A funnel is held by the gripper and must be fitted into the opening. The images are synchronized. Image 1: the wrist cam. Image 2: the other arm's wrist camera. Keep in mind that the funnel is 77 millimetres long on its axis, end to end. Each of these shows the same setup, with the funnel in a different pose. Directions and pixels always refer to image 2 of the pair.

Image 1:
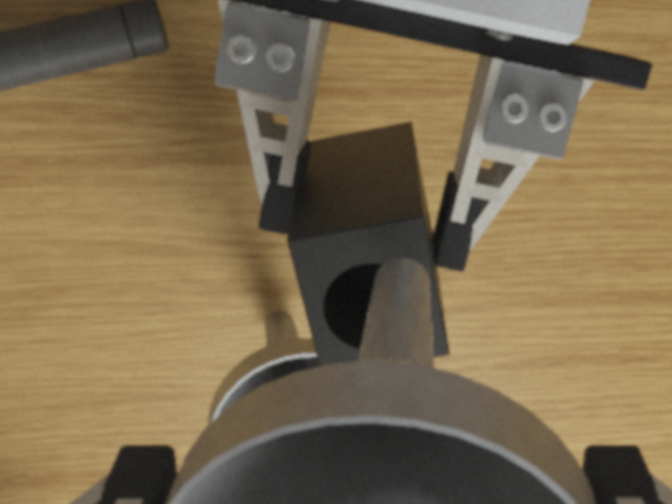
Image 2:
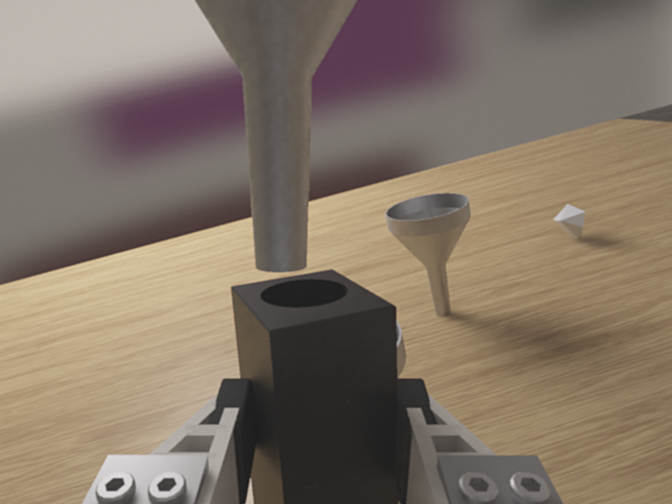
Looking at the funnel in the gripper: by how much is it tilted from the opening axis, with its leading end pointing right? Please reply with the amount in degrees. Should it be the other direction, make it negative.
-3

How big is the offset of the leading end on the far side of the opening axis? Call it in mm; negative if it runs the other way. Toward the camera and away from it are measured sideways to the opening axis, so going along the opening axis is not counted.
-11

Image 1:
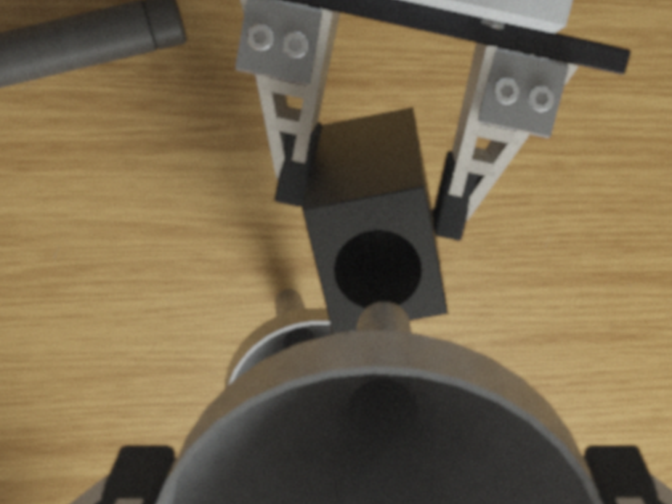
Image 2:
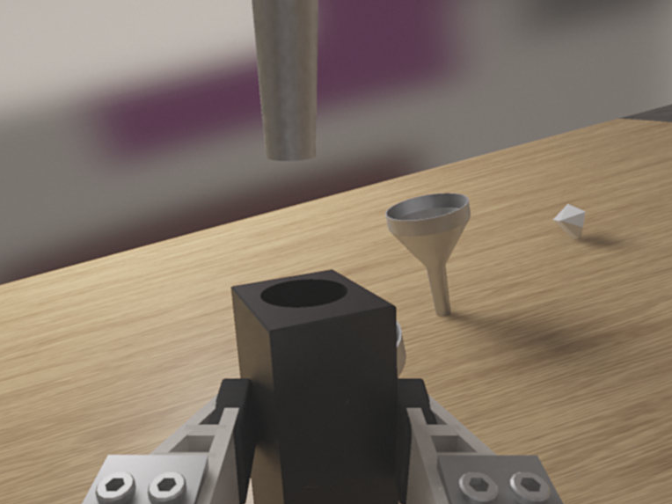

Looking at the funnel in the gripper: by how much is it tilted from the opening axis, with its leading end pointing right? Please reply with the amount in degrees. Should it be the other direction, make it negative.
-2

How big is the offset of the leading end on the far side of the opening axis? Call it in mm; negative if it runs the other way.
-2

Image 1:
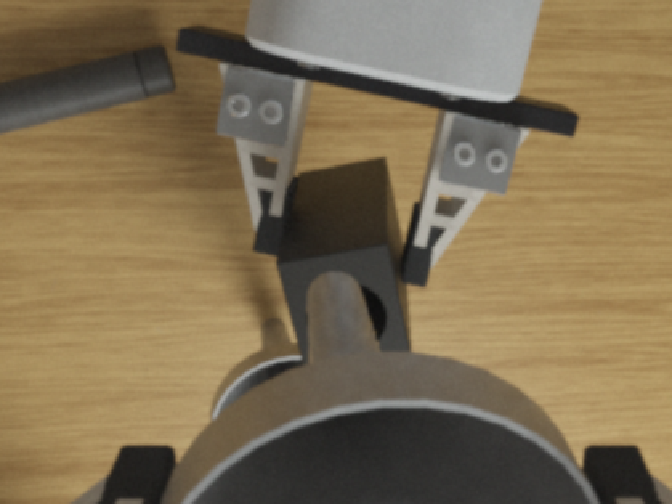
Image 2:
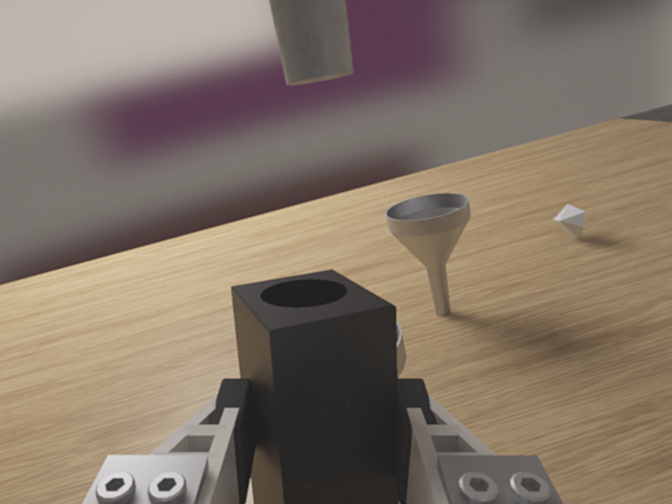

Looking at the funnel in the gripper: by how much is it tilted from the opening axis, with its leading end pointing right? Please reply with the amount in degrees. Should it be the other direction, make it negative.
+7

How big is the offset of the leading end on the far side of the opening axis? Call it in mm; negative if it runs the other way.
-27

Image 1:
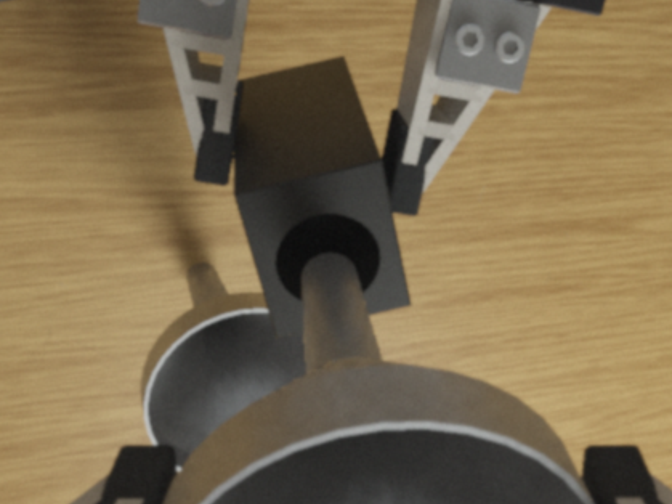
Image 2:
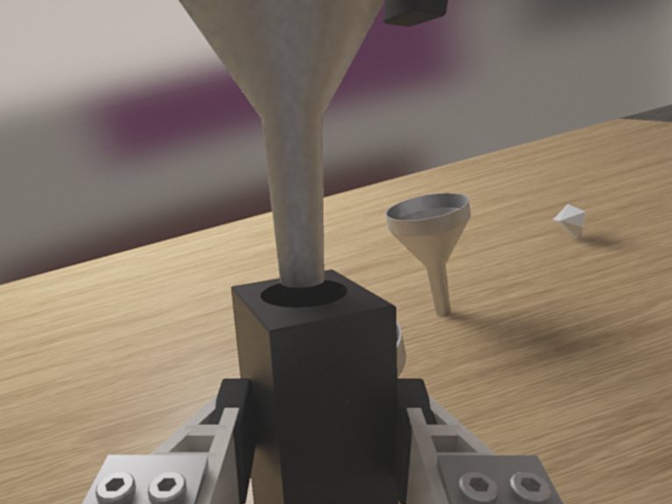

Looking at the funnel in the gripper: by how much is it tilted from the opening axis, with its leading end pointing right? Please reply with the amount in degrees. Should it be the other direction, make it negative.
0

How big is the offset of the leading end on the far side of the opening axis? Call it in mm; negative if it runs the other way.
+2
